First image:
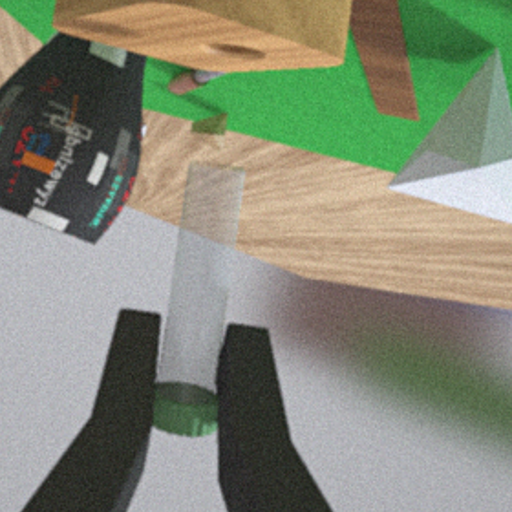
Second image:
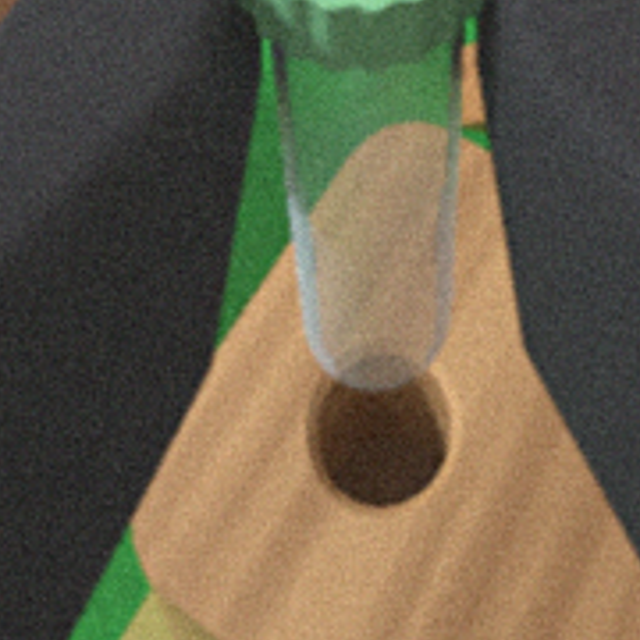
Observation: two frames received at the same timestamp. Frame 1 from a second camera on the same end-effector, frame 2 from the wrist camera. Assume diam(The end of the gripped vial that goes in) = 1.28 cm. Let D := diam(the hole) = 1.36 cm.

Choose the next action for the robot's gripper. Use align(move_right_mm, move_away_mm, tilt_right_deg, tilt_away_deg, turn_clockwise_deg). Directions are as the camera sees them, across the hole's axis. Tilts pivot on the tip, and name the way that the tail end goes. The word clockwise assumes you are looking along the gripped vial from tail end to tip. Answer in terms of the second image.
align(0.3, 0.1, 0, 0, 0)
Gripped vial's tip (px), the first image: (217,164)
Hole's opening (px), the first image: (232,51)
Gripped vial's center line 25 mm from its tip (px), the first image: (201,275)
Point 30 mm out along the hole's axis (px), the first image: (213,181)
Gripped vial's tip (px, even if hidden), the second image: (378,313)
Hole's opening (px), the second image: (384,424)
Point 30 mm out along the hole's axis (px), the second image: (380,291)
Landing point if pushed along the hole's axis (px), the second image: (381,425)
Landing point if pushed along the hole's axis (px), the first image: (233,51)
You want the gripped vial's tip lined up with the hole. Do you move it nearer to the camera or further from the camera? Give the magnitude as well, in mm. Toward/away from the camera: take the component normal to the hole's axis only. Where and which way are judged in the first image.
0.1 mm further
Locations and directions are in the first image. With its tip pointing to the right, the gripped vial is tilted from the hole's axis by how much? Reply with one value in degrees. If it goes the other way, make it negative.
0
